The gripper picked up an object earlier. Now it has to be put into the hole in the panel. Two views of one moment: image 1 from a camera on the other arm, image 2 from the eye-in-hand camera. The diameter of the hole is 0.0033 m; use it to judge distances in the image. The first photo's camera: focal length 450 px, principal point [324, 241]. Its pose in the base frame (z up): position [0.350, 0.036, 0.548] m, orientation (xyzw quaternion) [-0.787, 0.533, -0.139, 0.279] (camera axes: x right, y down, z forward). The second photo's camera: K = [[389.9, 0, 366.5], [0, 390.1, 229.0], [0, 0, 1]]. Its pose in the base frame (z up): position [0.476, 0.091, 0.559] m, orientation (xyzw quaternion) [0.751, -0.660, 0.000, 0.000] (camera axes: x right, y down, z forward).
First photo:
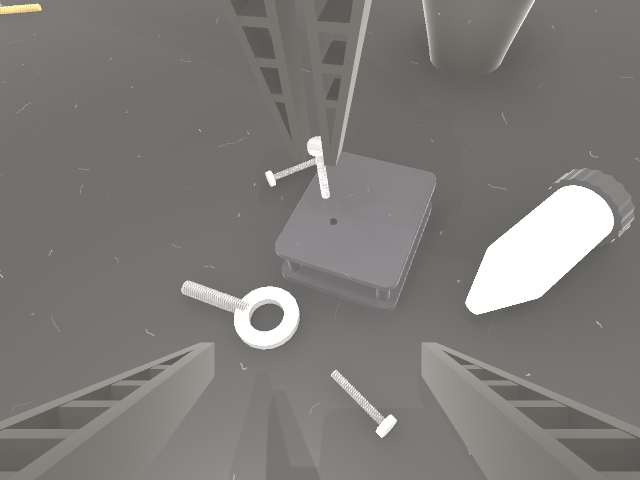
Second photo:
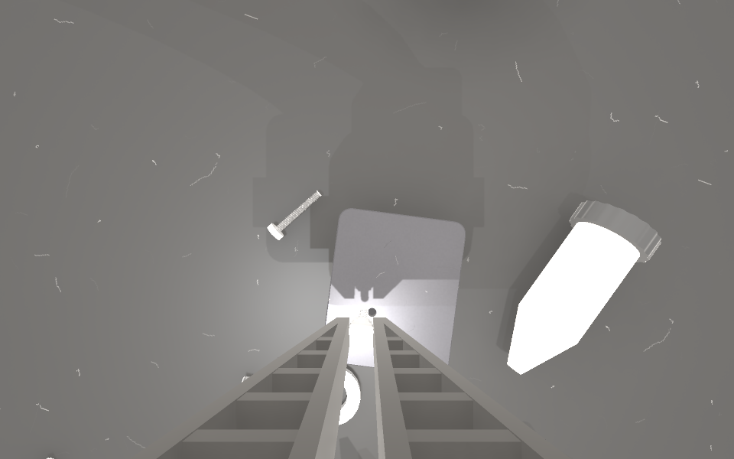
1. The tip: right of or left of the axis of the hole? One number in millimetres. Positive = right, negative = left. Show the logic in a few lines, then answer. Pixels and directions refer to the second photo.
Tip at [364, 311], hole at [372, 312]
Gap along the axis ≈ 11.2 mm
Pushed straight in, it lands at [364, 305]
Its miss has a component of 7.7 px left
Scale that way ≈ 2.69 px/mm
Offset = 7.7 / 2.69 = 2.9 mm
=> -2.9
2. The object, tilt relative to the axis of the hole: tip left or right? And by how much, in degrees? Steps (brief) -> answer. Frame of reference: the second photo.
Tip at [364, 311]
20 mm back along its center line: [361, 326]
If it were straight, that would be at [363, 326]
The difference has a component of 1.9 px left
At about 3.43 px/mm, that's 1.9 / 3.43 = 0.6 mm
Its tail end leans asin(0.6 / 20) = 2° that way, so its tip points right
=> Right, 2°
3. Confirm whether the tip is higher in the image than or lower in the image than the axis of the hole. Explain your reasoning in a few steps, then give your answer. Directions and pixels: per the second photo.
Tip at [364, 311], hole at [372, 312]
Gap along the axis ≈ 11.2 mm
Pushed straight in, it lands at [364, 305]
Its miss has a component of 6.8 px up in the image
Scale that way ≈ 2.69 px/mm
Offset = 6.8 / 2.69 = 2.5 mm
=> Higher
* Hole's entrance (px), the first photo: [333, 221]
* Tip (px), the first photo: [325, 196]
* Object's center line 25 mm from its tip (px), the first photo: [317, 143]
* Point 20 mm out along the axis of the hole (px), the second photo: [372, 325]
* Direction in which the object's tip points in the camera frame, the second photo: [0.03, 0.00, 1.00]
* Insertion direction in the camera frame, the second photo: [0.00, 0.00, 1.00]
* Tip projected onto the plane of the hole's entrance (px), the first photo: [328, 215]
